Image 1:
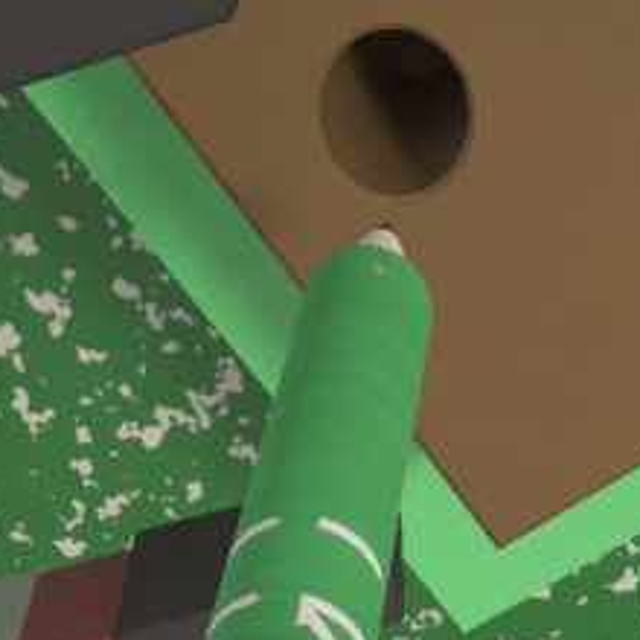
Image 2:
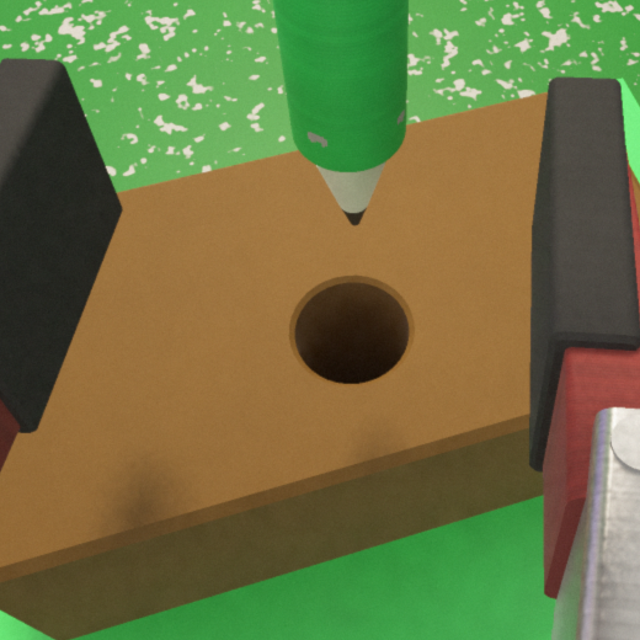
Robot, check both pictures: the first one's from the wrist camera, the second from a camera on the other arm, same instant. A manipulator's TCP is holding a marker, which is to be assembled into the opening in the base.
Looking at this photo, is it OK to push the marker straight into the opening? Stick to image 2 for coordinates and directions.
Yes. It's lined up and straight, so guide it straight in.
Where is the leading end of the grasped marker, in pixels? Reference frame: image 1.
[386, 228]
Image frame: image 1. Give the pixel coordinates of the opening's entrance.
[393, 118]
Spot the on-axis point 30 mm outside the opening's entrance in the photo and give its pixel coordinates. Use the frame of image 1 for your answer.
[367, 222]
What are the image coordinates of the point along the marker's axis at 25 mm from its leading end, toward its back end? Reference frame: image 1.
[362, 334]
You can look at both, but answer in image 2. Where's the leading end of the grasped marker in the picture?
[355, 221]
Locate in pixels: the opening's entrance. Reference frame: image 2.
[351, 329]
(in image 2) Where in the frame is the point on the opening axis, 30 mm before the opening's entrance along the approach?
[343, 227]
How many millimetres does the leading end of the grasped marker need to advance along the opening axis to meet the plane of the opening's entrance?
29.1 mm
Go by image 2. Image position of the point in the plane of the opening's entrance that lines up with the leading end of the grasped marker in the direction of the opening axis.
[361, 320]
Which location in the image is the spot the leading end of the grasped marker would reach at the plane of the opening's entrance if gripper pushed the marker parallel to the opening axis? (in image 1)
[409, 127]
